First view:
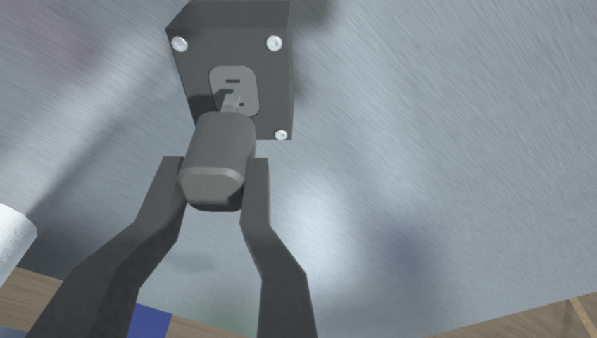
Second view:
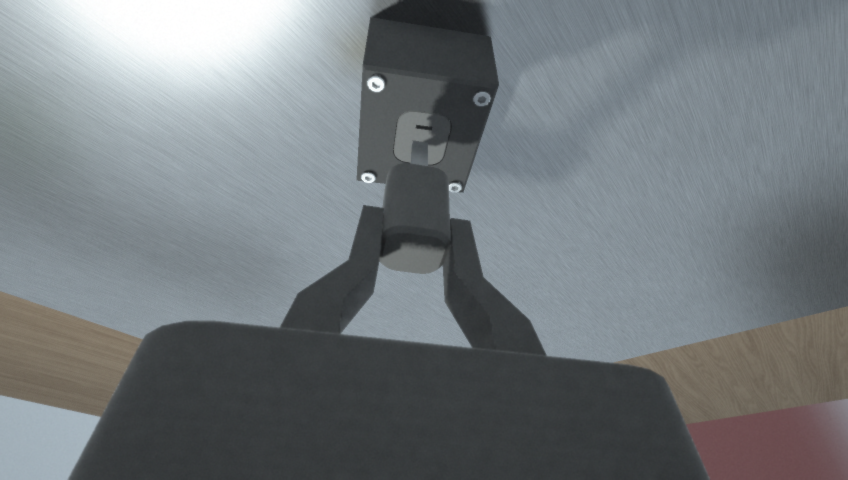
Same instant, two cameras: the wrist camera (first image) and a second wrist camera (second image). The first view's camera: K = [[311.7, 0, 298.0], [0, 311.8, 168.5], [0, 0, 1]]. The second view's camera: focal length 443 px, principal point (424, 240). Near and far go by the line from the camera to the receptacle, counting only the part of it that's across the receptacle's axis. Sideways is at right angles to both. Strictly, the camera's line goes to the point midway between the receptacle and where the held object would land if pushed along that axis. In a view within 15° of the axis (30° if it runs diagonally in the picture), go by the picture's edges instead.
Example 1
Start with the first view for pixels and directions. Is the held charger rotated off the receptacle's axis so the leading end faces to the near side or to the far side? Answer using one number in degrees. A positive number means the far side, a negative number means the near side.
-2
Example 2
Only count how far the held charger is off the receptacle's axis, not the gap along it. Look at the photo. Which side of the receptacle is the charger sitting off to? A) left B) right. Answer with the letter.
B
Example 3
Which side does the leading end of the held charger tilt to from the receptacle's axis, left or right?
Left
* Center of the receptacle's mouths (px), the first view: (234, 93)
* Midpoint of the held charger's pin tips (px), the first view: (235, 106)
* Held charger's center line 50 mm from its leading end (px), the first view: (213, 191)
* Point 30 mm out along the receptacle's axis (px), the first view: (222, 131)
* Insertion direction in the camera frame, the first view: [0.03, -0.70, 0.71]
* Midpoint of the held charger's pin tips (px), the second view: (417, 154)
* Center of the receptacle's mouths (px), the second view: (421, 139)
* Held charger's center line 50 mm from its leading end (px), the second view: (413, 251)
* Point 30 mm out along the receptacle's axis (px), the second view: (421, 191)
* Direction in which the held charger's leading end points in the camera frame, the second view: [0.02, -0.77, 0.64]
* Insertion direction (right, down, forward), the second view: [0.00, -0.79, 0.61]
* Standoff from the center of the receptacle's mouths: 11 mm
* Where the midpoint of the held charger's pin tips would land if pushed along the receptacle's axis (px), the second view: (417, 137)
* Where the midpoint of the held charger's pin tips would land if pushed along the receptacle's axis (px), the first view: (239, 94)
